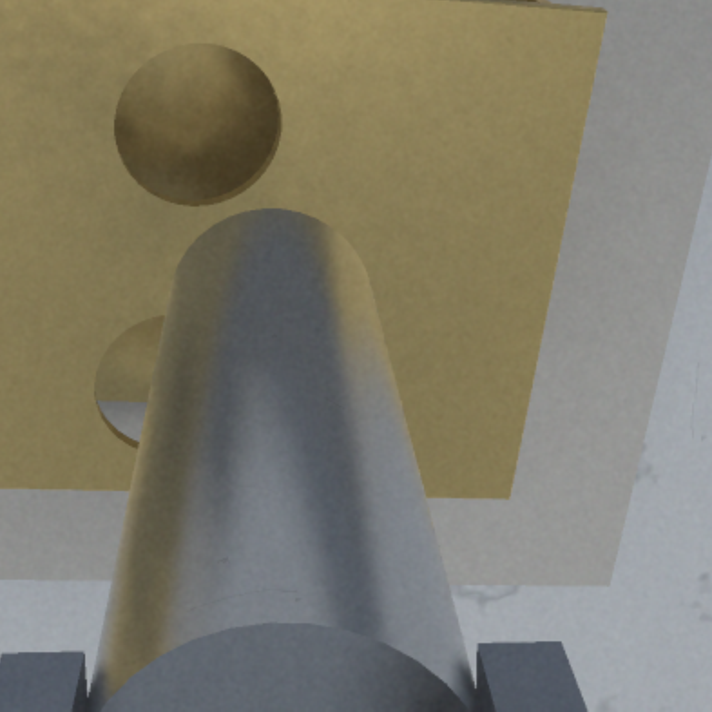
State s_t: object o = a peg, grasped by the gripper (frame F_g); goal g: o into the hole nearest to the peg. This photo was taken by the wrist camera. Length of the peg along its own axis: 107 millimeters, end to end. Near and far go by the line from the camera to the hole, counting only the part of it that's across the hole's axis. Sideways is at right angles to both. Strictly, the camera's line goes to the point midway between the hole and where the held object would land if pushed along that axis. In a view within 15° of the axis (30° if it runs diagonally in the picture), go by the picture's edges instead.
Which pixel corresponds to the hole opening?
[198, 126]

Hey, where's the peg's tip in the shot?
[270, 307]

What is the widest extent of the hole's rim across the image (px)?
168

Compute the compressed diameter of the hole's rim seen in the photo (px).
161

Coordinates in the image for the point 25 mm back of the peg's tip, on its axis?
[272, 371]

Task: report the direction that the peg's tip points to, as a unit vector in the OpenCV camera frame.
[0.02, -0.29, 0.96]

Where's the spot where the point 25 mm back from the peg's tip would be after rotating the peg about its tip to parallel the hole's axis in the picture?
[303, 389]

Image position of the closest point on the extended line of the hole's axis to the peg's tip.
[273, 309]

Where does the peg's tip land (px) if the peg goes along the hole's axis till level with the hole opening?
[196, 125]

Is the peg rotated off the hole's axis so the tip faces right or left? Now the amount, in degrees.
6° right

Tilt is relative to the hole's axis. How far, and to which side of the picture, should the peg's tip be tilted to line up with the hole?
6° to the left

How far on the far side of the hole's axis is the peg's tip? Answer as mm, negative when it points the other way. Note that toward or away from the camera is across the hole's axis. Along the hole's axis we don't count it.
0

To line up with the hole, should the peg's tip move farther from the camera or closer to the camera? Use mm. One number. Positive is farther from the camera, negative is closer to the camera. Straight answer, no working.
0

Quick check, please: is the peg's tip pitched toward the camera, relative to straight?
No

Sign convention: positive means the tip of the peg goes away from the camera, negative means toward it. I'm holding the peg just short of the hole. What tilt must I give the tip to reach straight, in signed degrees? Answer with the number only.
-8

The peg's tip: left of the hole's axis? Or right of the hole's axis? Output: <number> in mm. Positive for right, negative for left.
0

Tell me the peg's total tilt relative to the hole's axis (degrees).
10
